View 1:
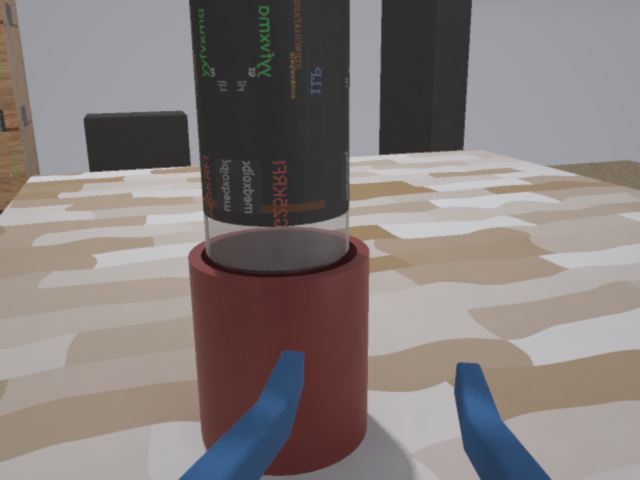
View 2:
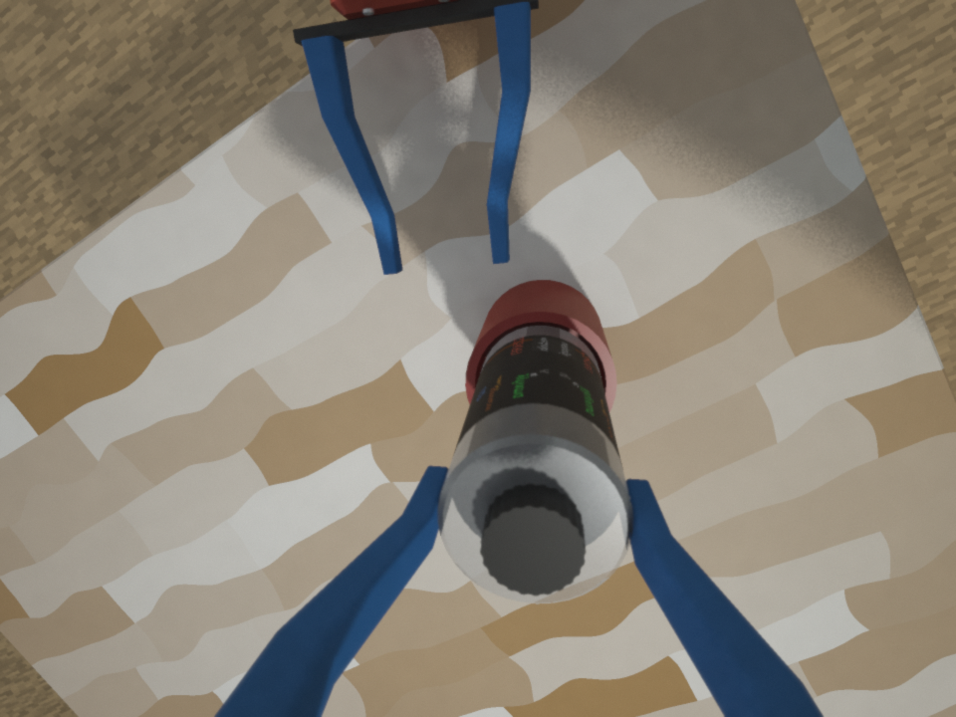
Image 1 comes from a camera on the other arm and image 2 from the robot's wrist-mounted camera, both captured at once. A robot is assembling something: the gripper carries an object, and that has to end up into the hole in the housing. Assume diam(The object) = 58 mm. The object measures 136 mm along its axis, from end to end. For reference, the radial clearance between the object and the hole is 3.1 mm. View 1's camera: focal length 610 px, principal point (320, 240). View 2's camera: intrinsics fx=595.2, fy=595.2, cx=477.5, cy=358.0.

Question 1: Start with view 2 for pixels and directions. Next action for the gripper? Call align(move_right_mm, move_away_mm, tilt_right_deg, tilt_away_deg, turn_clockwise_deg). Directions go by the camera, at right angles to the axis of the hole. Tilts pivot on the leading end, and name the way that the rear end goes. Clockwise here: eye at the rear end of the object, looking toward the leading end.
align(0.0, 1.8, 0, 0, 0)
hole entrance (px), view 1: (279, 250)
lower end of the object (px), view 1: (278, 251)
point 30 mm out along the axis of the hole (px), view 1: (277, 178)
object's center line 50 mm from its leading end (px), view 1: (274, 128)
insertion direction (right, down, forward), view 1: [0.01, 0.96, 0.29]
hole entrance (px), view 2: (539, 385)
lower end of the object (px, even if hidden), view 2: (540, 381)
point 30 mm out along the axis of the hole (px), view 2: (538, 408)
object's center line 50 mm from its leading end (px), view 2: (538, 423)
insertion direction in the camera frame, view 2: [0.11, -0.31, 0.94]
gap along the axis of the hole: 0.2 mm
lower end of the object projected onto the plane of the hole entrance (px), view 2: (540, 381)
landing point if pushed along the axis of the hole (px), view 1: (278, 251)

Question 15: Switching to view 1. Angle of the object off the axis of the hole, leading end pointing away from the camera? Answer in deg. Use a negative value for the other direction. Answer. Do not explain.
0
